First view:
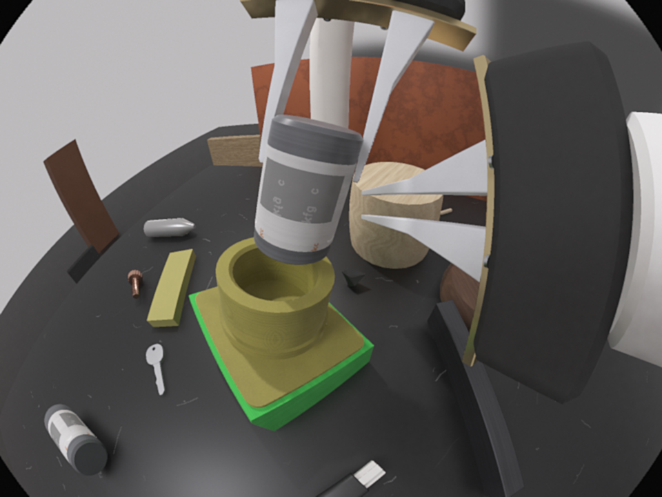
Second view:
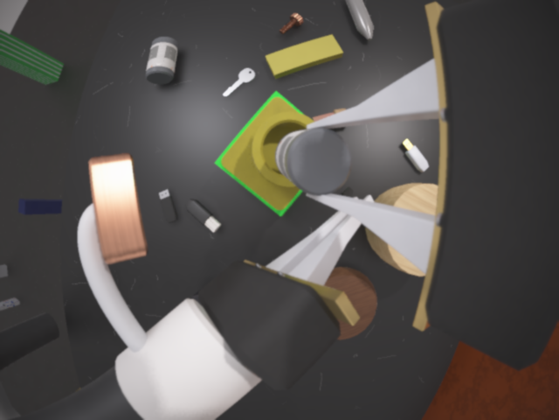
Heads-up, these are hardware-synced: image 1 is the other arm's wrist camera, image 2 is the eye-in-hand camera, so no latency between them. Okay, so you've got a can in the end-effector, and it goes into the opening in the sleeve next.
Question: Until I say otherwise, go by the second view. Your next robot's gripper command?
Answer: Tilt the can's tail end 4° up in the image, pivoting on its leading end. Shift the can 4.6 mm left and 6.2 mm up in the image. Then push it straight in.
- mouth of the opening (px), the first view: (275, 267)
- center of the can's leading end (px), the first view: (291, 243)
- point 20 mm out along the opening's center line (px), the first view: (278, 235)
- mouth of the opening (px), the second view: (290, 149)
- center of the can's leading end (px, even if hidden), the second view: (299, 156)
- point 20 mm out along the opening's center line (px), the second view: (295, 148)
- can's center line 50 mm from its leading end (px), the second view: (316, 161)
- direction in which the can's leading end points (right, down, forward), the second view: [-0.11, -0.26, 0.96]
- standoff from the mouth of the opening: 14.4 mm
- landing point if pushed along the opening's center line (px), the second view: (295, 156)
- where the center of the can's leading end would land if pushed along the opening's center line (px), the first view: (289, 265)
